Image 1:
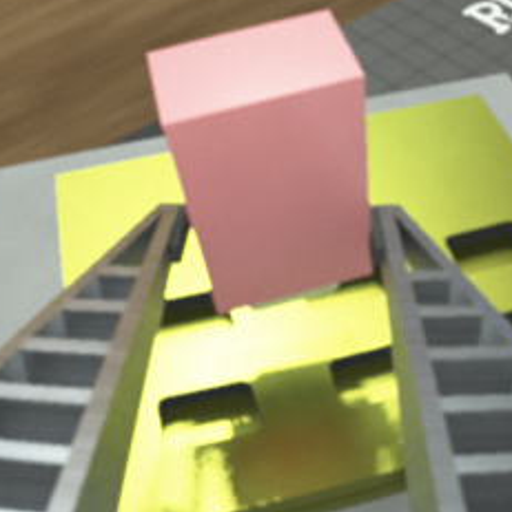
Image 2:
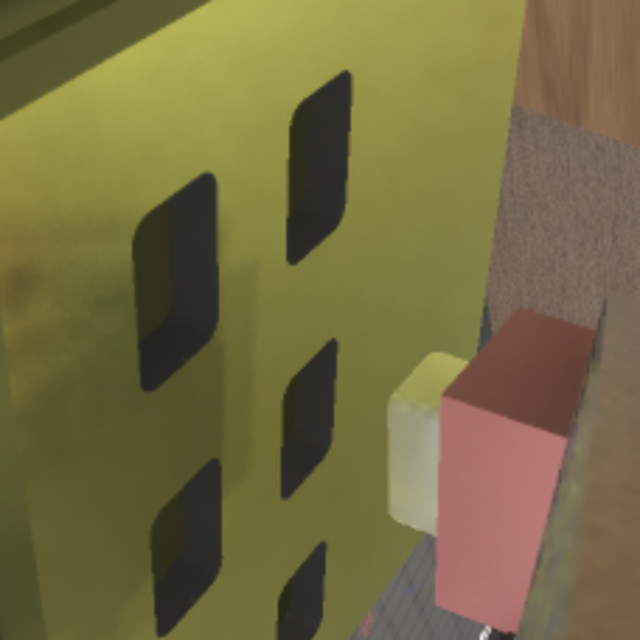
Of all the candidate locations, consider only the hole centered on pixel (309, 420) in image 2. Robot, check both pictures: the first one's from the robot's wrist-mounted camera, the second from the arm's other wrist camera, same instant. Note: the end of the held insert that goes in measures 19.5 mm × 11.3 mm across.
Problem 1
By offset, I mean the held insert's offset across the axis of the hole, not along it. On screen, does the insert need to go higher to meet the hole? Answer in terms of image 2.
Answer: No
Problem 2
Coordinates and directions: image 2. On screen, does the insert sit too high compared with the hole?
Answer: Yes
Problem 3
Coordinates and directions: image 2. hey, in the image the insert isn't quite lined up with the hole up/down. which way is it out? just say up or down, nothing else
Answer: up
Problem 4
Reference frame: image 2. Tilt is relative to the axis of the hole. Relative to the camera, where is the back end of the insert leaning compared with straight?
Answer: Toward the camera
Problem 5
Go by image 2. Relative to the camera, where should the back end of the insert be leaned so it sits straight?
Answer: Away from the camera
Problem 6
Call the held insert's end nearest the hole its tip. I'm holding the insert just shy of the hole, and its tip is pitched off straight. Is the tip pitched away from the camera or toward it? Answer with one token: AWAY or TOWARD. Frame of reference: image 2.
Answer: AWAY
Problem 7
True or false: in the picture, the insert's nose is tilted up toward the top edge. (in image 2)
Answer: False
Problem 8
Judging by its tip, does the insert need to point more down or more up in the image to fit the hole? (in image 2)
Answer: up
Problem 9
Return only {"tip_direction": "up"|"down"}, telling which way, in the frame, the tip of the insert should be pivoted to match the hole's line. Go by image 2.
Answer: {"tip_direction": "up"}
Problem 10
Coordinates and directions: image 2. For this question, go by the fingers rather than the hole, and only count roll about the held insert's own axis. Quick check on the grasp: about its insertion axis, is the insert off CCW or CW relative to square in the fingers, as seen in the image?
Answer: CCW
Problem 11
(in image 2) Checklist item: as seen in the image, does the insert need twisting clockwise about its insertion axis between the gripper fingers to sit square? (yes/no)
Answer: Yes
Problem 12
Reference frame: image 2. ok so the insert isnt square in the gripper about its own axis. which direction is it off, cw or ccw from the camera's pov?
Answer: ccw
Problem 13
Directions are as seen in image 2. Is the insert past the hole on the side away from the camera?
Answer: No
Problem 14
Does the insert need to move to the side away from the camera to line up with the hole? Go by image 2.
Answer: Yes
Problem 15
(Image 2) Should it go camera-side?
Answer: No.
